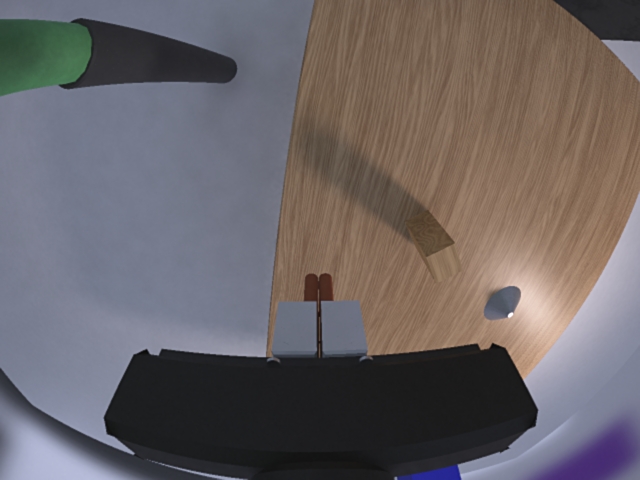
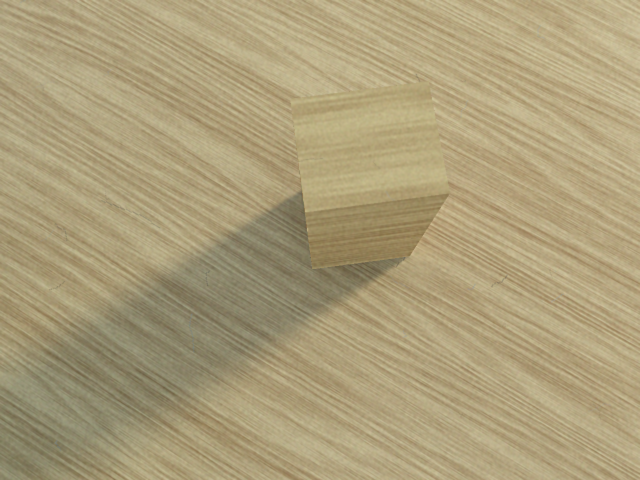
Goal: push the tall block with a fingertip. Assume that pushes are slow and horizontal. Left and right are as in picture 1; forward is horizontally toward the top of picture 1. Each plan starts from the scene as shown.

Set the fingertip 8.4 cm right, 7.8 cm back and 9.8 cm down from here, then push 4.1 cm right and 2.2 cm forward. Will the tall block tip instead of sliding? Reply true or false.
true

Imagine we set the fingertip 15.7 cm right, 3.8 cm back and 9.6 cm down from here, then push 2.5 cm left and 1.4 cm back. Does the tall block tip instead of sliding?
Yes

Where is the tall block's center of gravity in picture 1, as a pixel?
(432, 244)
